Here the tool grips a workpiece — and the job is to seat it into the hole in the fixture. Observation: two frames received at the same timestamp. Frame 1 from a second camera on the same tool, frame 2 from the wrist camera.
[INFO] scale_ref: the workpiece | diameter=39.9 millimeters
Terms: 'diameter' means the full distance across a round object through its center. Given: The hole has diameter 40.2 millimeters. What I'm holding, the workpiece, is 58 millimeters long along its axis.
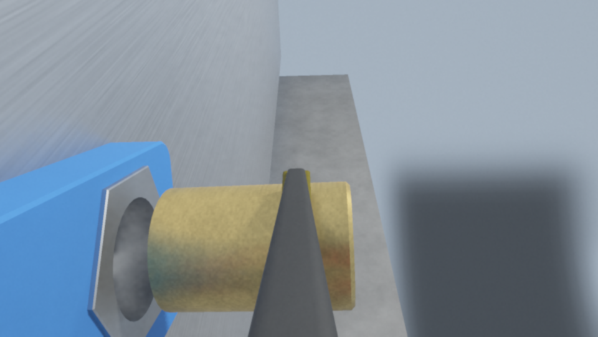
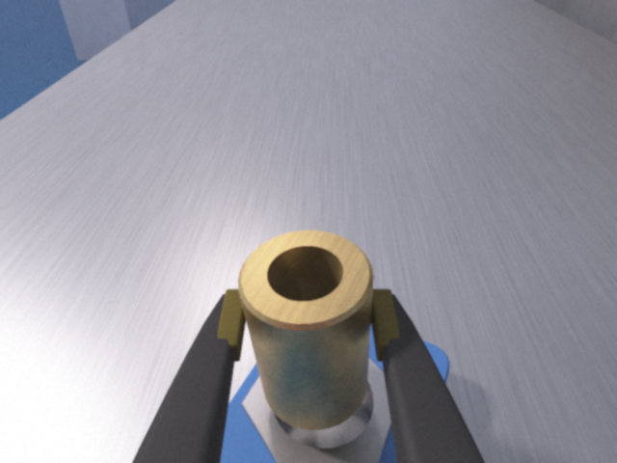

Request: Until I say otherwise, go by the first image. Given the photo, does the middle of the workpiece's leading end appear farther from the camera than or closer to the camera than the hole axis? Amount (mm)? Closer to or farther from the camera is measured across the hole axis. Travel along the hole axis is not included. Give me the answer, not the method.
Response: closer, 2 mm
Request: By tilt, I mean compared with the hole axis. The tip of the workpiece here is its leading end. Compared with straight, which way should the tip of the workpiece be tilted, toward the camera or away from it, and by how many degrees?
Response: Toward the camera, 4°
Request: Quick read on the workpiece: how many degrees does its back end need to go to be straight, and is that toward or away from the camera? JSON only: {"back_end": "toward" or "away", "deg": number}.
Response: {"back_end": "away", "deg": 4}
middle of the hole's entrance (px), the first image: (140, 257)
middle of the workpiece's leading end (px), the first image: (174, 248)
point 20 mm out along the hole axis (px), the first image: (200, 256)
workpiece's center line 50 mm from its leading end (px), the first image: (326, 244)
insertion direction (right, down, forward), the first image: [-1.00, 0.02, 0.02]
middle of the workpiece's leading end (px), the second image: (314, 378)
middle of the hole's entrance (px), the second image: (322, 397)
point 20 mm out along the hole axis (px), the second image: (323, 367)
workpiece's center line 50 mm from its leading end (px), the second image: (306, 290)
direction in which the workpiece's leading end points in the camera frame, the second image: [0.06, 0.76, 0.65]
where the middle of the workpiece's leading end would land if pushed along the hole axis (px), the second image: (314, 395)
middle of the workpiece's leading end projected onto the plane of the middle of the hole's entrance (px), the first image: (138, 249)
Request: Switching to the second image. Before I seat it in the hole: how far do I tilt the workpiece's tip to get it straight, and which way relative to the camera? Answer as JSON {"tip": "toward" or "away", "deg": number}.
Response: {"tip": "toward", "deg": 3}
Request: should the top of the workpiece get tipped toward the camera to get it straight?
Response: no
